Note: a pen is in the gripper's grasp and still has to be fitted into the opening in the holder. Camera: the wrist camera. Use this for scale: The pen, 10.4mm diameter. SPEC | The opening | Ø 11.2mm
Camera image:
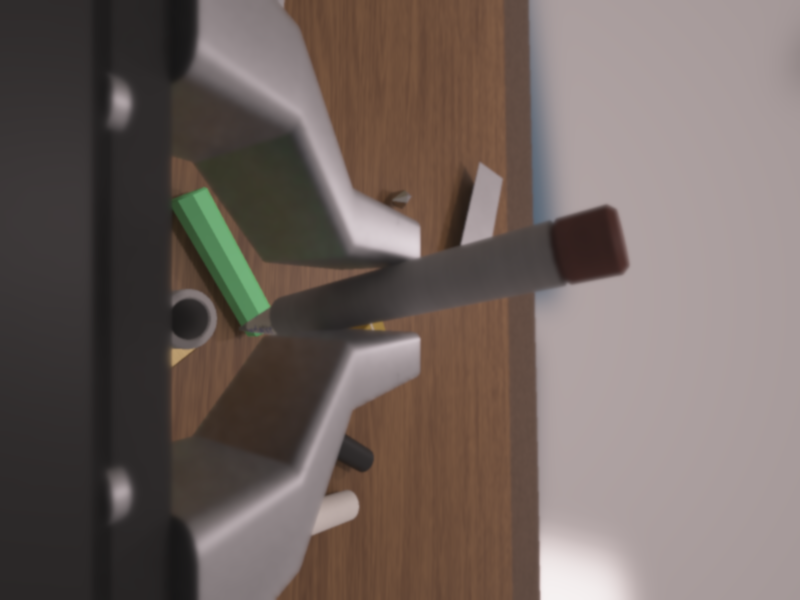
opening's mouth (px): [190, 319]
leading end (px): [240, 328]
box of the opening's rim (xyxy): [169, 298, 209, 339]
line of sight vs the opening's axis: 31°
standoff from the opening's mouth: 13 mm
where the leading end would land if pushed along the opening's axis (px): [211, 328]
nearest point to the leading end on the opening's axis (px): [219, 318]
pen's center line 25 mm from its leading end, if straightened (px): [309, 328]
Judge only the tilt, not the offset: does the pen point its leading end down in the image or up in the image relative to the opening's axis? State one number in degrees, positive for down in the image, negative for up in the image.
8
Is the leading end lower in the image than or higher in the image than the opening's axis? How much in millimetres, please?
3 mm lower
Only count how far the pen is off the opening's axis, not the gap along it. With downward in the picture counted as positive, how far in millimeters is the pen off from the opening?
+3 mm
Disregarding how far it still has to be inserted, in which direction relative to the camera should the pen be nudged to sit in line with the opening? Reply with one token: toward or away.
toward
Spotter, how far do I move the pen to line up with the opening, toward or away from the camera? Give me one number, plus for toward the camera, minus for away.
+6 mm
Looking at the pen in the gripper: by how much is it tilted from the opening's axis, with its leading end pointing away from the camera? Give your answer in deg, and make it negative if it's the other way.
1
